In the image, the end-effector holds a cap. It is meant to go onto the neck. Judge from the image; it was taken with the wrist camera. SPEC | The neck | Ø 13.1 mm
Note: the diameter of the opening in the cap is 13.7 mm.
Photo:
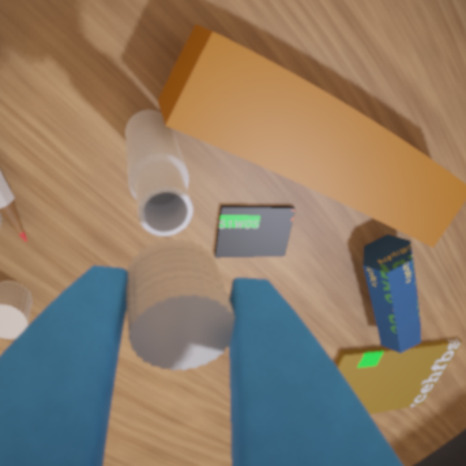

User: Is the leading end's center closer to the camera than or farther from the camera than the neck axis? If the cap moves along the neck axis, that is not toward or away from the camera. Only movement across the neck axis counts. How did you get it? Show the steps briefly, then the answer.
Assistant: Leading end at (172, 277), neck at (165, 212)
Gap along the axis ≈ 20.3 mm
Pushed straight on, it lands at (162, 228)
Its miss has a component of 14.5 px farther from the camera
Scale that way ≈ 3.64 px/mm
Offset = 14.5 / 3.64 = 4.0 mm
So: Farther
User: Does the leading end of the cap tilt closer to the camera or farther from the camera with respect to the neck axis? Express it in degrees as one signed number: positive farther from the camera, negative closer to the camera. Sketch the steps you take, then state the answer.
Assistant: If it were straight, the cap would be seen about 37° from end-on
It's seen about 39° from end-on
Its rear end leans 39 - 37 = 2° farther from the camera, so its leading end points closer to the camera
So: -2
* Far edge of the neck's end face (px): (170, 235)
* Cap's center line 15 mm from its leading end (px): (182, 330)
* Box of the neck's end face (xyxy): [137, 187, 192, 236]
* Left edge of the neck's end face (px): (138, 218)
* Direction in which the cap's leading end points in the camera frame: [-0.20, -0.55, 0.81]
